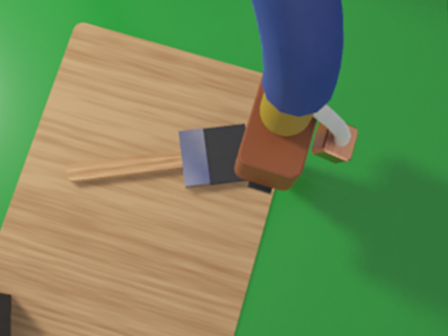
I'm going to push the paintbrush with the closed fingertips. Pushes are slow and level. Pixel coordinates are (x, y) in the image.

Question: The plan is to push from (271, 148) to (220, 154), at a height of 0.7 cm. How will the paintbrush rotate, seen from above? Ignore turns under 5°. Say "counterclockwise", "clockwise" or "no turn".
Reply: no turn
